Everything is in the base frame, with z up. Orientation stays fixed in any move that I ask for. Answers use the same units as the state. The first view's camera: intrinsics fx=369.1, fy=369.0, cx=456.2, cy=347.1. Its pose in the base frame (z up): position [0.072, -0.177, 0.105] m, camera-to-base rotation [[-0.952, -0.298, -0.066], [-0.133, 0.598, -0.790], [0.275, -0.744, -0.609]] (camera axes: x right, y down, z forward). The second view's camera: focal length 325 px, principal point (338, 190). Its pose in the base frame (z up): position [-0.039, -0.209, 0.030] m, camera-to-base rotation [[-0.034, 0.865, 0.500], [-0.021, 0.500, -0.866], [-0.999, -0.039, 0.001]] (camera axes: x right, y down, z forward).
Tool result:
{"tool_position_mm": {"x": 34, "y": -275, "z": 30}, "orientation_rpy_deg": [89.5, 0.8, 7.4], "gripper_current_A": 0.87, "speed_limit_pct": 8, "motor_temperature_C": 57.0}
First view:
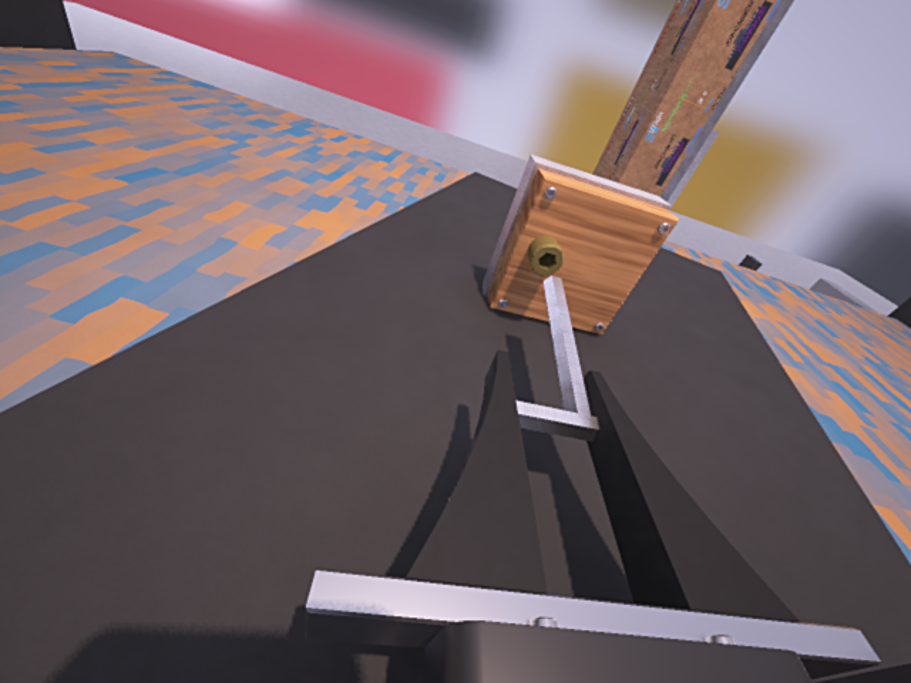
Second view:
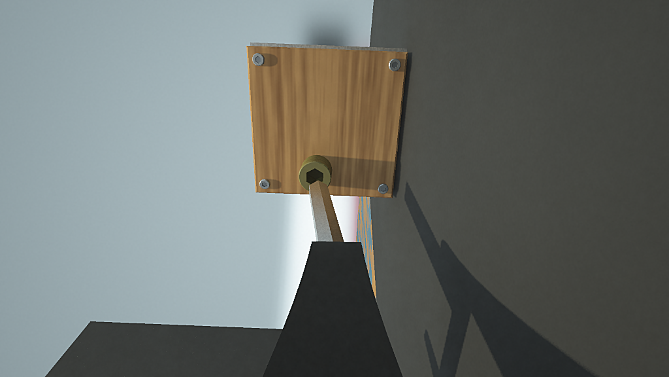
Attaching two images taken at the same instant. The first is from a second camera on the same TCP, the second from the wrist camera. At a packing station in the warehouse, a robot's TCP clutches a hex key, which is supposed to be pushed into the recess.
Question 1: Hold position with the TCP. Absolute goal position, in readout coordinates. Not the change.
{"x": 34, "y": -275, "z": 30}
